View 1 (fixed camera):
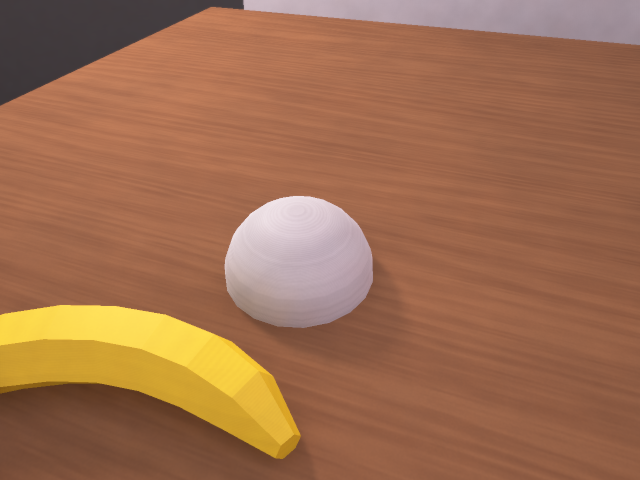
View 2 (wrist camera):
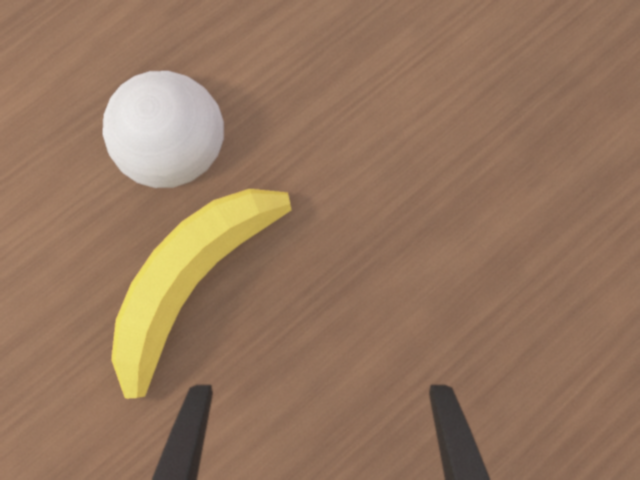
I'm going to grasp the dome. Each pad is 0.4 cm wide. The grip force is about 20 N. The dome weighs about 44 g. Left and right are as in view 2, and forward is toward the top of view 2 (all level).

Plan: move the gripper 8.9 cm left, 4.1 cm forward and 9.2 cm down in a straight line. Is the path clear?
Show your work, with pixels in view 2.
Path of the gripper's tip: (320, 389) to (115, 268)
Height above the table: 14.7 cm to 5.5 cm
Nothing is in the way.
Answer: Yes
